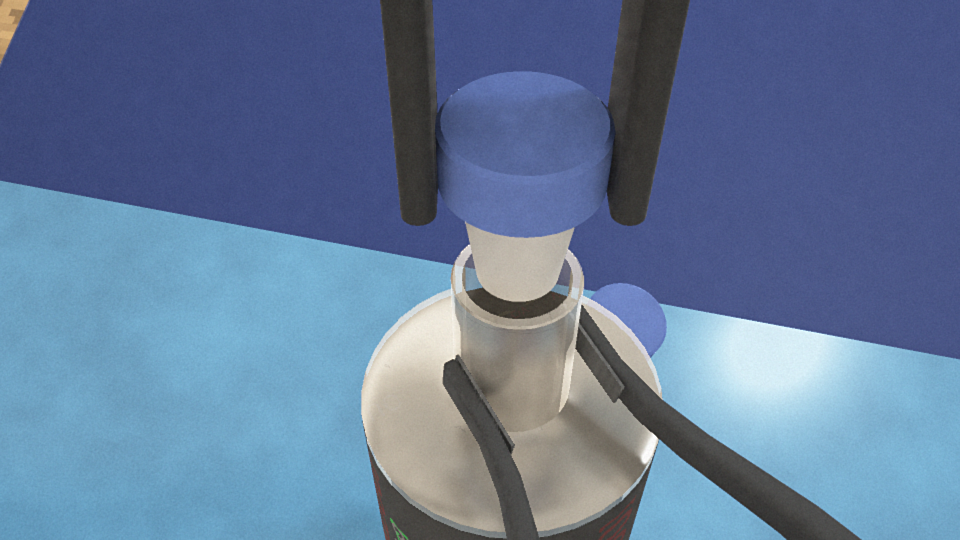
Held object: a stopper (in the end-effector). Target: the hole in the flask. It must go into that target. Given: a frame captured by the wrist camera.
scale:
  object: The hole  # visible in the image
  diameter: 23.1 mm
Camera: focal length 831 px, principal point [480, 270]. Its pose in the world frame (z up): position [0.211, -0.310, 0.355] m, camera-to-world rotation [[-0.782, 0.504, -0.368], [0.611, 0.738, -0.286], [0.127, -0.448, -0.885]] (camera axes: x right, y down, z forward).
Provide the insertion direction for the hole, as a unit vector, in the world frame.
[0.07, 0.29, -0.96]
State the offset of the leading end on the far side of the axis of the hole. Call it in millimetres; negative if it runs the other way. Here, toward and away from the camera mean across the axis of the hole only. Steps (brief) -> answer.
Leading end at [517, 270], hole at [517, 276]
Gap along the axis ≈ 1.8 mm
Pushed straight in, it lands at [517, 276]
Its miss has a component of 0.0 px toward the camera
Scale that way ≈ 3.57 px/mm
Offset = 0.0 / 3.57 = 0.0 mm
=> 0.0
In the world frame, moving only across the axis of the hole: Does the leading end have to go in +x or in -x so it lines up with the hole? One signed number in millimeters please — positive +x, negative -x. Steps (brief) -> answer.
Move right ≈ 0.0 mm, along [-0.74, 0.66, 0.14]
Move away from the camera ≈ 0.0 mm, along [-0.67, -0.70, -0.26]
x: 0.0 × -0.74 + 0.0 × -0.67 = 0.0 mm
=> 0.0
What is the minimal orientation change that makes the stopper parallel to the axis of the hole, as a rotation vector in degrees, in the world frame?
[0, 0, 0]
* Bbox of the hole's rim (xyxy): [462, 237, 572, 318]
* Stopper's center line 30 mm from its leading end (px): [523, 157]
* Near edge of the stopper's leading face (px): [516, 301]
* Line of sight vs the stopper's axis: 43°
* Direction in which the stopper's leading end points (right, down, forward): [0.00, 0.68, 0.74]
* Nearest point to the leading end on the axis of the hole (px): [517, 270]
